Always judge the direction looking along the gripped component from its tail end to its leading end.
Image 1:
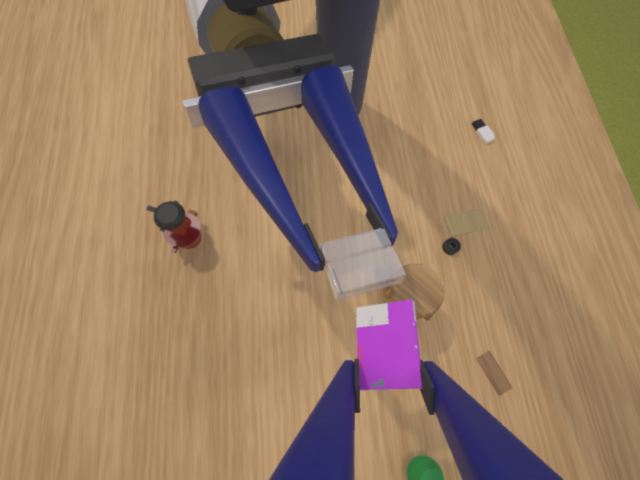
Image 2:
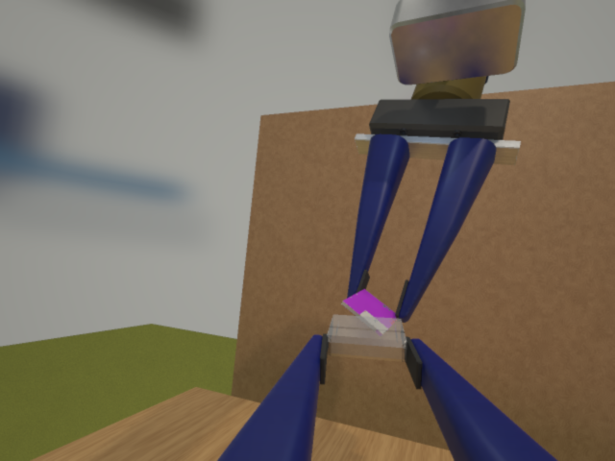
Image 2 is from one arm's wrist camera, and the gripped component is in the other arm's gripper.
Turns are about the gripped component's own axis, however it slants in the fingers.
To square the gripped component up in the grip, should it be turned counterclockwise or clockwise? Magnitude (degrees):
clockwise, 24 degrees
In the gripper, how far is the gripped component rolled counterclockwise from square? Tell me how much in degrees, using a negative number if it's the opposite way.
24
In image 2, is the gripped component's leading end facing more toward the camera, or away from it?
toward
